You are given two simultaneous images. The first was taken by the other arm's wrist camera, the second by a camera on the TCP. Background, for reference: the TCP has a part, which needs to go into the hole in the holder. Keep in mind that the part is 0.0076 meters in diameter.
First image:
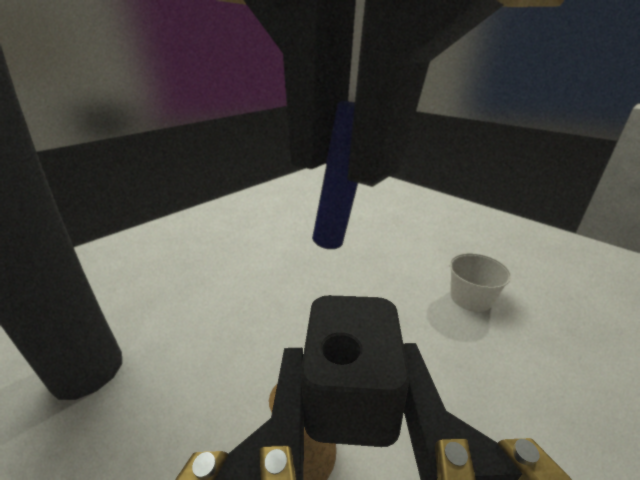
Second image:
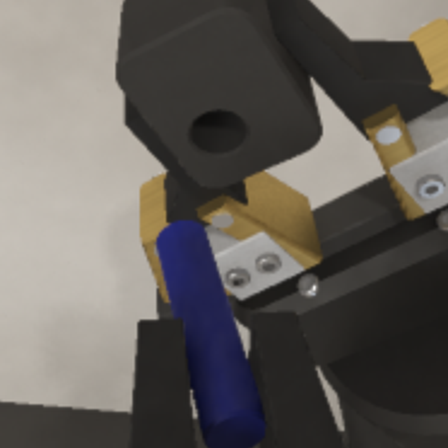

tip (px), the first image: (327, 241)
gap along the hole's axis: 28 mm

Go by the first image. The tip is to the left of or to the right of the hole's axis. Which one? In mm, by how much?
4 mm left

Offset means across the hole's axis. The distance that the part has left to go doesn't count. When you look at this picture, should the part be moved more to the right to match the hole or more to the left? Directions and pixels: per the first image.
right
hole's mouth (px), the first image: (341, 347)
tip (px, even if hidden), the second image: (181, 238)

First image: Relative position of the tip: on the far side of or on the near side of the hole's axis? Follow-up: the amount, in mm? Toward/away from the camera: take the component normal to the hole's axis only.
7 mm to the far side

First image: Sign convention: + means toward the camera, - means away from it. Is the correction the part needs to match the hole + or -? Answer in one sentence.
The correction is +.
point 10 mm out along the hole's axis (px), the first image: (342, 318)

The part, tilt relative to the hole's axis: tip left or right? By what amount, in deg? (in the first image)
11 degrees left

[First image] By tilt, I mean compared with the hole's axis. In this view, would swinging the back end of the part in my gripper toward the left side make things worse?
No
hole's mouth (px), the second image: (218, 134)
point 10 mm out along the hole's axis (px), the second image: (221, 173)
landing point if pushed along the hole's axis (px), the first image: (327, 328)
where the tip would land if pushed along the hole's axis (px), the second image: (178, 116)
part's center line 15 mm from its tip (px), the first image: (340, 184)

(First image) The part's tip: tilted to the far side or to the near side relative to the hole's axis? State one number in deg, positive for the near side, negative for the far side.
-3

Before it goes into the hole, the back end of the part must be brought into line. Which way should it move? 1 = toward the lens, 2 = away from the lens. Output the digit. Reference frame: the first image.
2
